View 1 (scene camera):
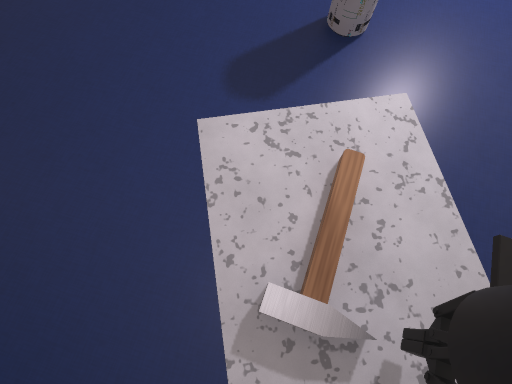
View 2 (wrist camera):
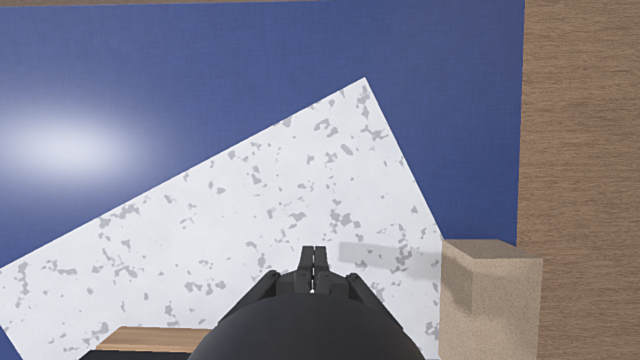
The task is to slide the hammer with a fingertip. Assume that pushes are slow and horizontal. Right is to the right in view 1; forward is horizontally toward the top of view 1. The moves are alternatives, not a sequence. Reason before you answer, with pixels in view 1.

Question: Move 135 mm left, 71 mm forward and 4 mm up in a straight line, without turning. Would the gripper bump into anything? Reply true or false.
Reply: Path of the gripper's tip: (411, 341) to (244, 252)
Height above the table: 18 mm to 22 mm
After 40 mm, a finger hits the hammer at (356, 324).
Answer: true

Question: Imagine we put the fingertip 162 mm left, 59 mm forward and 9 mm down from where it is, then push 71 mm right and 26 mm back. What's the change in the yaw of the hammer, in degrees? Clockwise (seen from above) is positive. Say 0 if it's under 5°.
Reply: Center of mass: (308, 303)
Path: (214, 267) to (295, 298)
The line of the push goes through the center of mass.
That leaves almost no lever to turn it.
Answer: 0

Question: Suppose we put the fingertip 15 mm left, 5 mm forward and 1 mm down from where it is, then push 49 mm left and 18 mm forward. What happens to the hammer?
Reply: Center of mass: (308, 303)
Path: (391, 335) to (330, 311)
Looking along the push, its line passes 1 mm left of the center of mass.
The fingertip meets that side 74° from head-on, so it slides along it, and the force ends up left of the center of mass.
That turns it clockwise.
Answer: It slides, and turns clockwise by about 15° (seen from above).

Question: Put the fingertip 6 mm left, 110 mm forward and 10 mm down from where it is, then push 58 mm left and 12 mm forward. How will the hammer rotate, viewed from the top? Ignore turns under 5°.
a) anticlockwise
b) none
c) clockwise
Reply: Center of mass: (308, 303)
Path: (378, 214) to (317, 202)
Looking along the push, its line passes 94 mm right of the center of mass.
Pushing on the right turns it counterclockwise.
Answer: a

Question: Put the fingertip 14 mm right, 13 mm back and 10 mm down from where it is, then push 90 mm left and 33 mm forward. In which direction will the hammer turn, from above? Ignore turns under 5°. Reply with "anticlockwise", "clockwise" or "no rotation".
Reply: Center of mass: (308, 303)
Path: (425, 358) to (313, 315)
Looking along the push, its line passes 7 mm left of the center of mass.
Pushing on the left turns it clockwise.
Answer: clockwise

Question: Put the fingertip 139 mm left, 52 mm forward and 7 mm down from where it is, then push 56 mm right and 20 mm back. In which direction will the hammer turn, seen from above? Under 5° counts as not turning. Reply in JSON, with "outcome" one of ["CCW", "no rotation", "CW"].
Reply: Center of mass: (308, 303)
Path: (240, 275) to (305, 300)
Looking along the push, its line passes 2 mm left of the center of mass.
That leaves almost no lever to turn it.
Answer: {"outcome": "no rotation"}

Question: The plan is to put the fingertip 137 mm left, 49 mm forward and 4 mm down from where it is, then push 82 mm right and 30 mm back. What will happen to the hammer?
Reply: Center of mass: (308, 303)
Path: (242, 278) to (339, 315)
The line of the push goes through the center of mass.
That leaves almost no lever to turn it.
Answer: It slides along with almost no turn.

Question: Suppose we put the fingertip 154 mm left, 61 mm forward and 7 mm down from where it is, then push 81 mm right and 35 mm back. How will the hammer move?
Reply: Center of mass: (308, 303)
Path: (223, 265) to (317, 308)
Looking along the push, its line passes 1 mm right of the center of mass.
That leaves almost no lever to turn it.
Answer: It slides along with almost no turn.
